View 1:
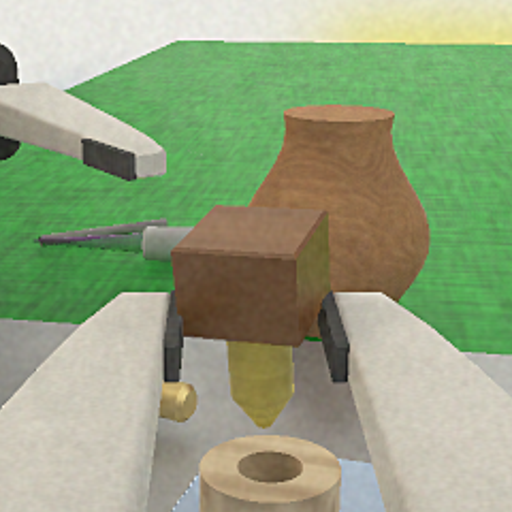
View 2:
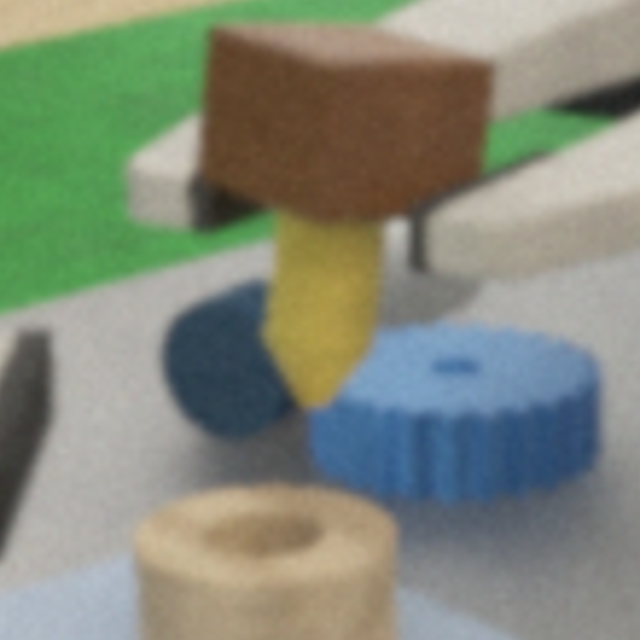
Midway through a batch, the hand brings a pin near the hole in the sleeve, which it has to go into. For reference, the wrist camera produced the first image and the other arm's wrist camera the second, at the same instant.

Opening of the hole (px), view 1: [270, 466]
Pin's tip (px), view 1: [264, 424]
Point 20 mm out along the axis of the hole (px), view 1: [272, 355]
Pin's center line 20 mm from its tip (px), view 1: [257, 310]
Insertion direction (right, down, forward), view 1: [0.00, 0.94, 0.34]
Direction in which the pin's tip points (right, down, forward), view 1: [0.07, 0.89, 0.44]
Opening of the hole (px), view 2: [265, 534]
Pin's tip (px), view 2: [313, 404]
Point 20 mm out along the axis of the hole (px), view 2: [259, 322]
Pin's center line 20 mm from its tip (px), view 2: [336, 188]
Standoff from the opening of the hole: 11 mm
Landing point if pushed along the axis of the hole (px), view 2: [315, 515]
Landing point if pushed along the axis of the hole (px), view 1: [263, 484]
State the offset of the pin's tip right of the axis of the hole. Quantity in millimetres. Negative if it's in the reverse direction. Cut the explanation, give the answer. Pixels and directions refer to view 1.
-1
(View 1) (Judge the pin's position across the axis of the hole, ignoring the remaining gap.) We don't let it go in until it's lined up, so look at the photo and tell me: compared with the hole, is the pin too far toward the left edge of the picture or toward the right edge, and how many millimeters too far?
Toward the left edge, 1 mm
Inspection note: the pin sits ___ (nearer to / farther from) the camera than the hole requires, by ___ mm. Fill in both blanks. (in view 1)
Nearer to, 6 mm
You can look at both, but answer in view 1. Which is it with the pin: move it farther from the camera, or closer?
Move it farther from the camera, 6 mm.
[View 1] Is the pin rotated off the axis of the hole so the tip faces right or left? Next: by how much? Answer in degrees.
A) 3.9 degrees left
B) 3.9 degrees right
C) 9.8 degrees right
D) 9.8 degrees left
B
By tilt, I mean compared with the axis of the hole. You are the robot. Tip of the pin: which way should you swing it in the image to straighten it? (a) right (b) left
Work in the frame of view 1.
b
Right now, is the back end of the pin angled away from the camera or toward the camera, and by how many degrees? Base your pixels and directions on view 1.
Toward the camera, 6.5 degrees
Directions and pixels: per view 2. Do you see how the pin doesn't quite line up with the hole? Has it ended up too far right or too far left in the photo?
It's ended up too far right.
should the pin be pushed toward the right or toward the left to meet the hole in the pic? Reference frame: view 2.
toward the left
